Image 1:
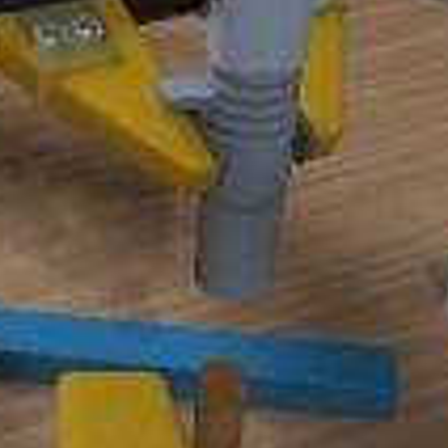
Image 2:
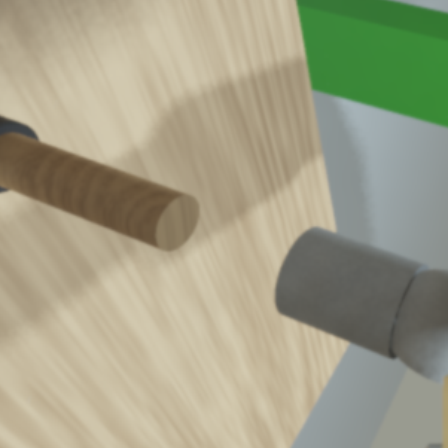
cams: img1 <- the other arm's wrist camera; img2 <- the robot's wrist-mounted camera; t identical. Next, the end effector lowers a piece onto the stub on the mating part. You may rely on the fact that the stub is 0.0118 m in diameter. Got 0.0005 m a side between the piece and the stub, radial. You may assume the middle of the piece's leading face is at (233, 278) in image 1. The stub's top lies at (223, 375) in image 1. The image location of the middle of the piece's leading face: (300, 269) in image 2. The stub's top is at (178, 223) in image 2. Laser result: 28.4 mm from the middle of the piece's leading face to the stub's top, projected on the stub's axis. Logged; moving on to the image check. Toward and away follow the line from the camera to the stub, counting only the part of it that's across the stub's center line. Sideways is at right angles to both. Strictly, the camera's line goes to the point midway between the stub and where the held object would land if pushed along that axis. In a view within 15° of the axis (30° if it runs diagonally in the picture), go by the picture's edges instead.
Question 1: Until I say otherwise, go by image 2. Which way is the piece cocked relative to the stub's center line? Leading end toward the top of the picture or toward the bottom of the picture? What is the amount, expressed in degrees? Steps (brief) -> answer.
Leading end at (300, 269)
20 mm back along its center line: (397, 306)
If it were straight, that would be at (397, 306)
The difference has a component of 0.0 px toward the bottom of the picture
At about 5.89 px/mm, that's 0.0 / 5.89 = 0.0 mm
Its tail end leans asin(0.0 / 20) = 0° that way
Final answer: 0°
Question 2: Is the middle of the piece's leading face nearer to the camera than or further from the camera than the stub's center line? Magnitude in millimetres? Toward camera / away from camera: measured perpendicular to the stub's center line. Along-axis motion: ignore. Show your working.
Image 2: leading end at (300, 269), stub at (178, 223)
Image 1: leading end at (233, 278), stub at (223, 375)
Let g be the gap along the axis, d the offset away from image 2's camera, and s the offset downward in image 2
s ≈ 0.1 mm
In image 2 it looks 23.0 mm out along the axis: 0.81 g + 0.59 d = 23.0
In image 1 it looks 21.2 mm out along the axis: 0.74 g - 0.59 d + 0.32 s = 21.2
Solving: g = 28.5 mm, d = -0.1 mm
Final answer: 0.1 mm nearer
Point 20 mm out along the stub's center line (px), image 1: (230, 308)
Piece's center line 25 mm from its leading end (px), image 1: (243, 181)
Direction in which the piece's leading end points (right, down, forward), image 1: [0.02, 0.79, 0.61]
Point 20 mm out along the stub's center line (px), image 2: (263, 254)
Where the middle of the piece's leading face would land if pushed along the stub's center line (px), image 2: (178, 223)
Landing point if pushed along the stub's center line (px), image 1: (222, 375)
